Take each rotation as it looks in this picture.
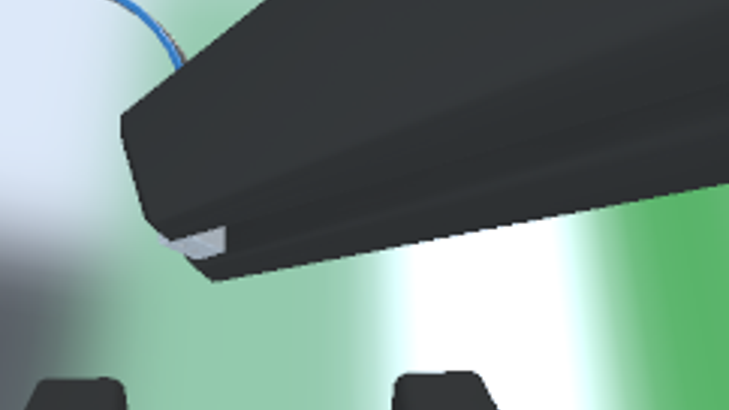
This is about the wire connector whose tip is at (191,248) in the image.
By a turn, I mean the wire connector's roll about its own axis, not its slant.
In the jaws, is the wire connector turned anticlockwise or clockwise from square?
Anticlockwise
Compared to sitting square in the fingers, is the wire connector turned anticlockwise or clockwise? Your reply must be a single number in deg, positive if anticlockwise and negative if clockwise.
21
